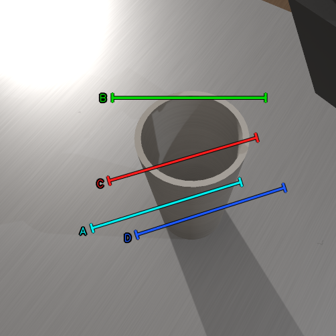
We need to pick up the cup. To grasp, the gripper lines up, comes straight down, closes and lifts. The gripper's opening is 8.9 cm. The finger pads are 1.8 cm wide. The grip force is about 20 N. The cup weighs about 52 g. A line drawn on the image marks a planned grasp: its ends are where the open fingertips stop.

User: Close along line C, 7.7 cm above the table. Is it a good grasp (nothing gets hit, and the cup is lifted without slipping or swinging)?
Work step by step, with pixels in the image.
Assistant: Open fingertips: (109, 180) and (256, 137)
Way in: clear.
The fingers overlap it by 2.0 cm from their tips.
Width at the pads: 6.0 cm
Once gripped, the pads press on it about 5° from head-on.
Weight: about 52 g
Center of mass: (192, 179), 0.2 cm horizontally from the middle of where it's gripped
The pads can hold that.
Answer: Yes
